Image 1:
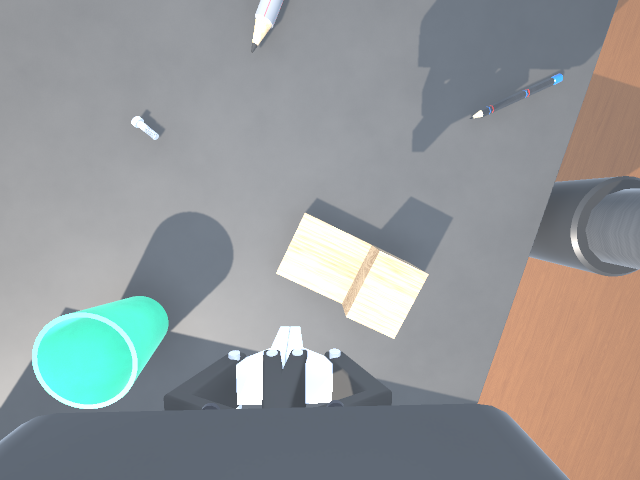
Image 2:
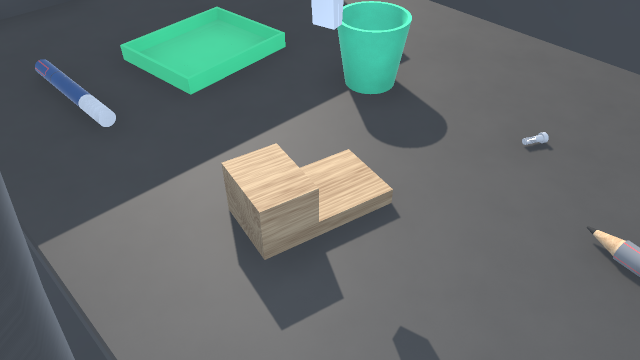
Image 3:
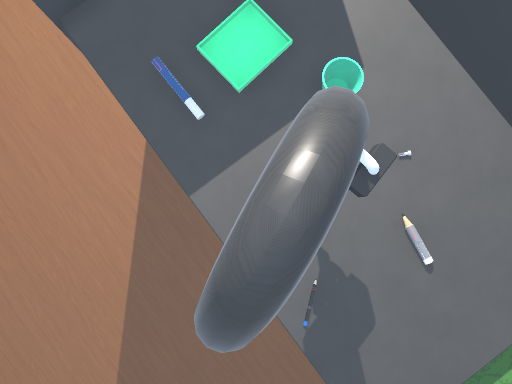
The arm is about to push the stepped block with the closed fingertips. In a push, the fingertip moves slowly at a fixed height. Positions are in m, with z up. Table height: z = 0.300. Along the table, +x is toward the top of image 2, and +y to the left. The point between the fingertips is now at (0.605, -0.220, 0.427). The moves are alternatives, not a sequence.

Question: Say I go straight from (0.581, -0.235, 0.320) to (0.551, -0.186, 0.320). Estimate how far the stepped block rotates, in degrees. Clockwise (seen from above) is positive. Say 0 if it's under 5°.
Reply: 0

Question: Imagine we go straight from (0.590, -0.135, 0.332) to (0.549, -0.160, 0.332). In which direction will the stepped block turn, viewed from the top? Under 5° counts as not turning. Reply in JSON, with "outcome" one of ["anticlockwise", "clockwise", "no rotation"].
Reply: {"outcome": "anticlockwise"}

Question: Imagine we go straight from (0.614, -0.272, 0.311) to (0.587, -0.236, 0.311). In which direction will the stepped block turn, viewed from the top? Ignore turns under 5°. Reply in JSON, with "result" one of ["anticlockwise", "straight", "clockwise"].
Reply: {"result": "straight"}

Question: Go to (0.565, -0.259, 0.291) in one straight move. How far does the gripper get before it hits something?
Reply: About 0.123 m

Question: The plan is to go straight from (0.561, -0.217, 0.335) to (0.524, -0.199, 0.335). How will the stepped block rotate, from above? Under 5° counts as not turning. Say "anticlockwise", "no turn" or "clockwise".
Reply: clockwise

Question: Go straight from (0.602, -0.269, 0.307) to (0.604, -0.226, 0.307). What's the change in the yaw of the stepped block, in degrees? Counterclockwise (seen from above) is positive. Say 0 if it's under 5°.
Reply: 17

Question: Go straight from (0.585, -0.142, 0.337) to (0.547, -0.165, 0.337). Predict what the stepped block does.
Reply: It slides, and turns counterclockwise by about 20° (seen from above).

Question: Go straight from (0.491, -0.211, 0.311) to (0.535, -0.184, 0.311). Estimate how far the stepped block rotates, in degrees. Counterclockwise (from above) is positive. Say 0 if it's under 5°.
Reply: -9

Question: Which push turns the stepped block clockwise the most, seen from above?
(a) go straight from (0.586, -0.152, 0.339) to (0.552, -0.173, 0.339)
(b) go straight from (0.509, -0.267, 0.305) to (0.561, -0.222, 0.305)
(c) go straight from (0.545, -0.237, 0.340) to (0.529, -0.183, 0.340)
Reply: (c)

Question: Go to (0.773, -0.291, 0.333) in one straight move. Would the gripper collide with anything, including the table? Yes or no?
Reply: Yes
